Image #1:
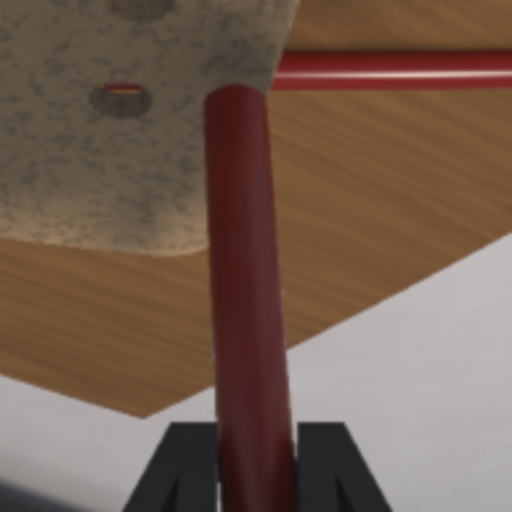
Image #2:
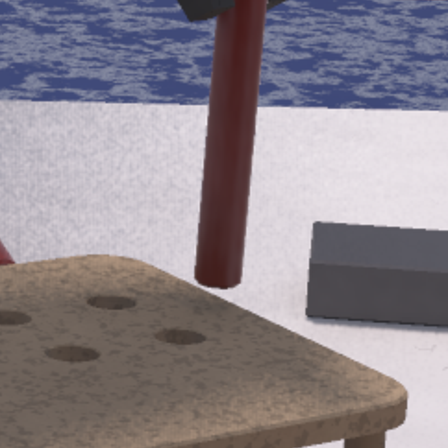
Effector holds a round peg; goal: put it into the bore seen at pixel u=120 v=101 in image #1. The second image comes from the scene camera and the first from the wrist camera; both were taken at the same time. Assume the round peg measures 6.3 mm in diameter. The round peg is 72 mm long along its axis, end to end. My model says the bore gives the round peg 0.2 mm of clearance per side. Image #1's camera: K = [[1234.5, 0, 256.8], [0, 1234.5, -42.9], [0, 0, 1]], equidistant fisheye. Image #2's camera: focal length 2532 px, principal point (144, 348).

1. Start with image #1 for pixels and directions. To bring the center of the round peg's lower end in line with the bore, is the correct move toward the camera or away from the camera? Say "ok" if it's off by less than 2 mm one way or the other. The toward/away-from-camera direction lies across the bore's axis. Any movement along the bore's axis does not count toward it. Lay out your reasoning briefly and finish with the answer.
Image #1: tip at (234, 99), bore at (120, 101)
Image #2: tip at (217, 284), bore at (180, 335)
Let g be the gap along the axis, d the offset away from image #1's camera, and s the offset to the right in image #1
s ≈ 11.3 mm
In image #1 it looks -1.1 mm out along the axis: 0.81 g + 0.59 d - 0.03 s = -1.1
In image #2 it looks 7.0 mm out along the axis: 0.95 g - 0.23 d + 0.2 s = 7.0
Solving: g = 3.5 mm, d = -6.1 mm
Final answer: away

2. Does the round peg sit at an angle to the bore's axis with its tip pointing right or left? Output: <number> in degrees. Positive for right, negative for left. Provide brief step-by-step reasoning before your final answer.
Tip at (234, 99)
30 mm back along its center line: (251, 381)
If it were straight, that would be at (230, 384)
The difference has a component of 20.2 px right
At about 11.93 px/mm, that's 20.2 / 11.93 = 1.7 mm
Its back end leans asin(1.7 / 30) = 3° that way, so its tip points left
Final answer: -3
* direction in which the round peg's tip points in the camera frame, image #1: [-0.06, -0.72, 0.69]
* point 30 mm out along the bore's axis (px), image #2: (193, 104)
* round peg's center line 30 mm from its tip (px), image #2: (237, 57)
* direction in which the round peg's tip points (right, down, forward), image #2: [-0.08, 0.96, 0.26]
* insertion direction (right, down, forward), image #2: [-0.05, 0.95, 0.31]
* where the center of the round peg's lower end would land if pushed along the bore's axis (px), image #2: (215, 309)
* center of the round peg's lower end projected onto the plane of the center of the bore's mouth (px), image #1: (234, 71)

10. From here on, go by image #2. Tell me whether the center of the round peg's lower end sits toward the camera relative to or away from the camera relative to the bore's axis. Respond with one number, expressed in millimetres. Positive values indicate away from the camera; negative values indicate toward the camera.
+12.1

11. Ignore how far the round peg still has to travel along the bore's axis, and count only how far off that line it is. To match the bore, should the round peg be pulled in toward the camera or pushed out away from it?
Pulled in
